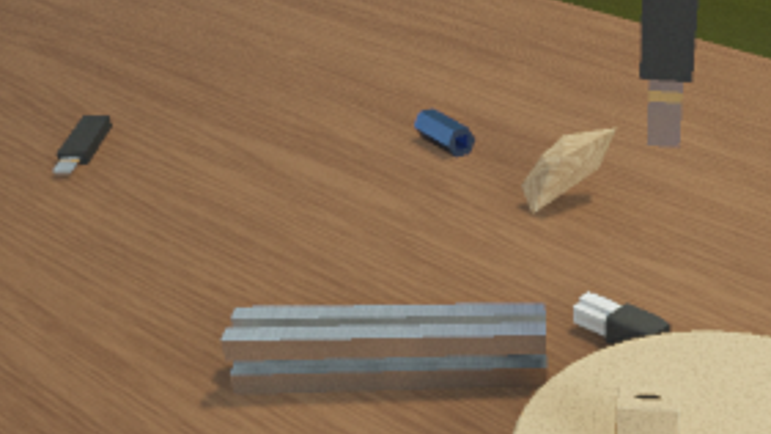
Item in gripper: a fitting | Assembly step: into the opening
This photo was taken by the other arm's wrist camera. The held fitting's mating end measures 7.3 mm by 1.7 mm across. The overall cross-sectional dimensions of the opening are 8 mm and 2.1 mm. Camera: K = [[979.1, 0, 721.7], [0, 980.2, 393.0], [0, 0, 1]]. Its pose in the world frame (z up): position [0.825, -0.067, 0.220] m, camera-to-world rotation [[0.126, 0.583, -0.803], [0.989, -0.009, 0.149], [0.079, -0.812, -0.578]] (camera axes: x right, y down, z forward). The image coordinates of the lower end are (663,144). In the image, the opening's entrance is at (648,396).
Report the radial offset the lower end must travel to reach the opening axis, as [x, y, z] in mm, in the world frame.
[4.7, -1.3, 0.0]

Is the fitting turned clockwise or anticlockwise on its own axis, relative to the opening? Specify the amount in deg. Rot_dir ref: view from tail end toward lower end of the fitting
Unclear from this view: somewhere between 30° clockwise and 9° anticlockwise. A closer look or another angle would help.

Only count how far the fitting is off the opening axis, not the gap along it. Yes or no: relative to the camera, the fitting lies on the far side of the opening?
Yes

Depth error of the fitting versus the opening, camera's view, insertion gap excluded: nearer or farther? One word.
farther

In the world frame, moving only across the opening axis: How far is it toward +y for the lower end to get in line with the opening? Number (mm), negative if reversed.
-1.3

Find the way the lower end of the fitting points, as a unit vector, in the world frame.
[-0.09, 0.01, -1.00]

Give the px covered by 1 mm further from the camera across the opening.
2.3

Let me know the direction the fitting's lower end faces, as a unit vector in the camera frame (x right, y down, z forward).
[-0.08, 0.75, 0.65]

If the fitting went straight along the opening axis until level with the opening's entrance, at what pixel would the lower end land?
(652,386)

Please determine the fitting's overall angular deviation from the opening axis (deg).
5°
